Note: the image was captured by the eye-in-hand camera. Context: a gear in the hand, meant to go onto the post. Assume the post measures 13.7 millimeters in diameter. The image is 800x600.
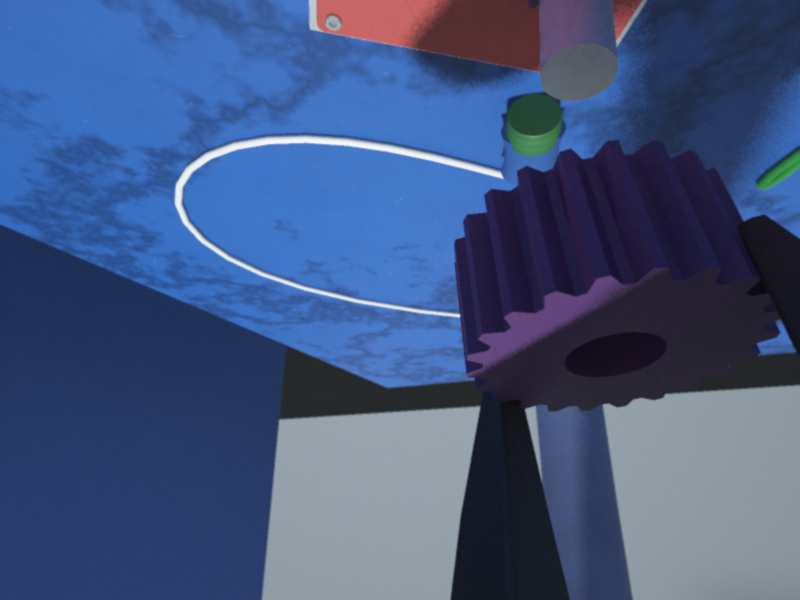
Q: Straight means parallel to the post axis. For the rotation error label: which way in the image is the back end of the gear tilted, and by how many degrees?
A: Right, 10°

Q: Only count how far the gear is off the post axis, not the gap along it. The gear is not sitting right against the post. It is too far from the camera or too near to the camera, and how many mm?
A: Too far from the camera, by 2.0 mm.

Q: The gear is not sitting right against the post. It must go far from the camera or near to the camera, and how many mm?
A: Near to the camera, by 2.0 mm.

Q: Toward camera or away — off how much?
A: 2.0 mm away from the camera.

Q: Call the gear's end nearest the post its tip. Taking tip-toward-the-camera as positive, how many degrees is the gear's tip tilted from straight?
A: -9 degrees

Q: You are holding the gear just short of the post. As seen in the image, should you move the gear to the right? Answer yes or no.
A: Yes
